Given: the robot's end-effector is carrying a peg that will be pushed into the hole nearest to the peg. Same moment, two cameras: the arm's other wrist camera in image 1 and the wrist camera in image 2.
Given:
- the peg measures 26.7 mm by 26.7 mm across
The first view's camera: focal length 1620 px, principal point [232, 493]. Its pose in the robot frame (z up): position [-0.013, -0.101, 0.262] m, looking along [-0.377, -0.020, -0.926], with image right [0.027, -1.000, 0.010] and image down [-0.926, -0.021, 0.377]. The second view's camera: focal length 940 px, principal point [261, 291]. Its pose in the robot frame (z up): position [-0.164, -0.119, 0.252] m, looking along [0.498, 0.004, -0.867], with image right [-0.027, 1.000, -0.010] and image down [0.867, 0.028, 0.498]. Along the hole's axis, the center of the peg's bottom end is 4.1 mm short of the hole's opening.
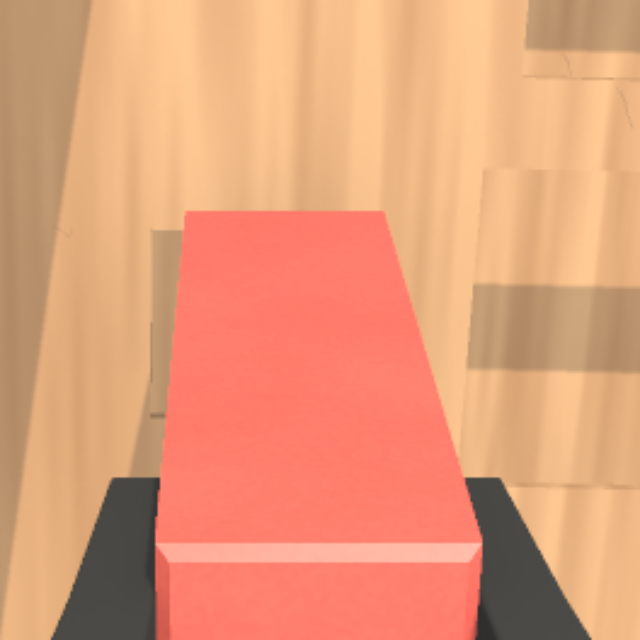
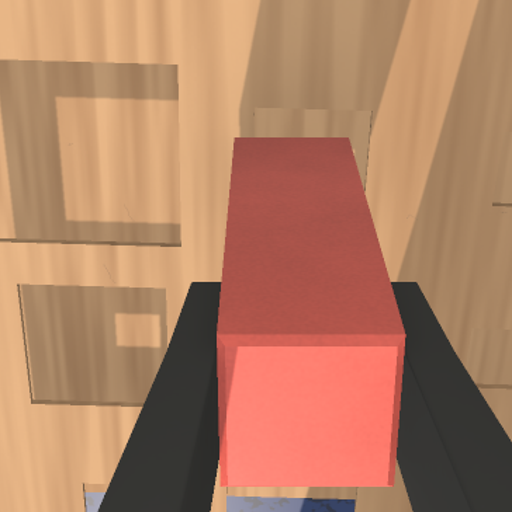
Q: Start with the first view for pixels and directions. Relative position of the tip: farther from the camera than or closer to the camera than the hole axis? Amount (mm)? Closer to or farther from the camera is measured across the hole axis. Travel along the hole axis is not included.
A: closer, 4 mm

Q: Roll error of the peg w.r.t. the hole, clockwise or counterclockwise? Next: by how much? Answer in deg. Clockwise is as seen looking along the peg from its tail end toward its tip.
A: counterclockwise, 2°

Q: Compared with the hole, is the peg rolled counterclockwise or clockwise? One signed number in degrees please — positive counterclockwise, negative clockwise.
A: 2

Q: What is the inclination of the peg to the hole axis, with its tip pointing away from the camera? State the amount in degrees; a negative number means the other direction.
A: -4

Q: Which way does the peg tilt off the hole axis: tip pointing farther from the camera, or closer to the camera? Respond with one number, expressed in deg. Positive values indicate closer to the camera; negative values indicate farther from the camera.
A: 4

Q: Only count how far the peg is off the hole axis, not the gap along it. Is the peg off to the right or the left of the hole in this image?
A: The right

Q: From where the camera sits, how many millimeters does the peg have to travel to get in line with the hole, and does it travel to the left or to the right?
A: 5 mm, to the left

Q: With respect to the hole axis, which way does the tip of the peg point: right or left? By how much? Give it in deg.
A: right, 1°

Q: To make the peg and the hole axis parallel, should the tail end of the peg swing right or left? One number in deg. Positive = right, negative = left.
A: 1
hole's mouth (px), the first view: [248, 328]
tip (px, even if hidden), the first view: [283, 302]
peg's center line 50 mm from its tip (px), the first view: [295, 451]
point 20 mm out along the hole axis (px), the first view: [251, 371]
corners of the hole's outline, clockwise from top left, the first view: [151, 229], [350, 234], [340, 421], [150, 417]
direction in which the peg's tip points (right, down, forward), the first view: [0.00, -0.44, 0.90]
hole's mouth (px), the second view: [310, 164]
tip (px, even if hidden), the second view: [290, 189]
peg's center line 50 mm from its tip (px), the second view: [297, 278]
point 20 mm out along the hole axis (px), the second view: [313, 198]
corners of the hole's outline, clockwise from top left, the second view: [254, 107], [372, 110], [362, 217], [251, 214]
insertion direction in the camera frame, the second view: [0.01, -0.50, 0.87]
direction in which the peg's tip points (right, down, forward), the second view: [0.00, -0.44, 0.90]
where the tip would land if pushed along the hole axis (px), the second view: [290, 183]
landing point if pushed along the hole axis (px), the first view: [281, 294]

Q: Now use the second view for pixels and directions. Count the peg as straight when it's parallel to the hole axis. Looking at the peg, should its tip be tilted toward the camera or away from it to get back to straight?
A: toward

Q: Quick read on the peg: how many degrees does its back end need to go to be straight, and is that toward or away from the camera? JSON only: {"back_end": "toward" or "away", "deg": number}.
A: {"back_end": "away", "deg": 4}
